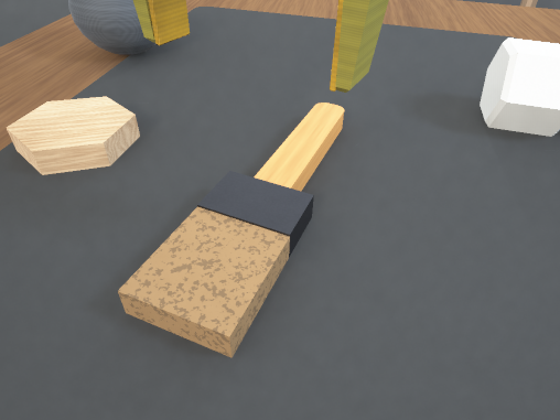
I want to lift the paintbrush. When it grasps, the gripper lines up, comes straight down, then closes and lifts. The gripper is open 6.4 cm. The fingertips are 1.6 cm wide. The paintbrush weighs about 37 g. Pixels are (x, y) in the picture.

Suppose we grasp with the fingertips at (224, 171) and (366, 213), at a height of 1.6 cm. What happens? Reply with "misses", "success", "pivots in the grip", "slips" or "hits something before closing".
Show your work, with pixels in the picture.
Way in: clear.
Between the pads: nothing. They close 0.3 cm short of it.
Answer: misses
